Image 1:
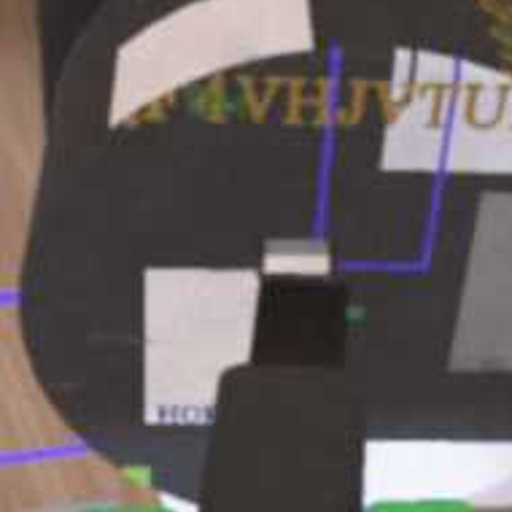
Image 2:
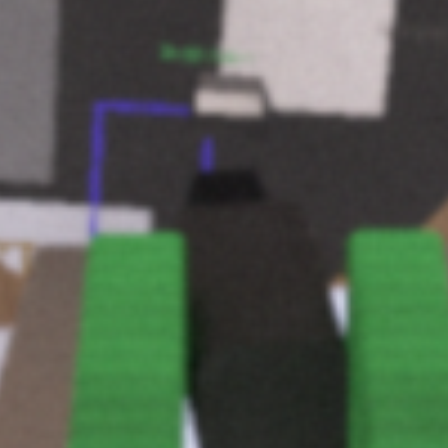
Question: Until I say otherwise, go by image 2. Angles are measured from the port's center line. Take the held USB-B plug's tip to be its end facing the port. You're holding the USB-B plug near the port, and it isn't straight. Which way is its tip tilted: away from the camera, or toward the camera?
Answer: away

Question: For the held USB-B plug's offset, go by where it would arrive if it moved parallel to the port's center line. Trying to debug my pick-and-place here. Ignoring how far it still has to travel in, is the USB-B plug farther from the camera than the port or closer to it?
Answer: Farther

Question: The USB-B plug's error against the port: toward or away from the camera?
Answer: Away

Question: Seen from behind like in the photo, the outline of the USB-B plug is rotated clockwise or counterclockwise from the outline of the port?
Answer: counterclockwise

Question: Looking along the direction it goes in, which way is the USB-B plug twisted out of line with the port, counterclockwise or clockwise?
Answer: It's twisted 4.0° counterclockwise out of line.

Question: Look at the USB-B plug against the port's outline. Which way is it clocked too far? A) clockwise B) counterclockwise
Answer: B

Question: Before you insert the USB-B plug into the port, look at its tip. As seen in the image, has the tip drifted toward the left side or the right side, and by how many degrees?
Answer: The left side, 7.1 degrees

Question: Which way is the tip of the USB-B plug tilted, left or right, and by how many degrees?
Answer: Left, 7.1 degrees

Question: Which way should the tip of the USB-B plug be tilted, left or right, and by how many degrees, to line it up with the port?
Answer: Right, 7.1 degrees
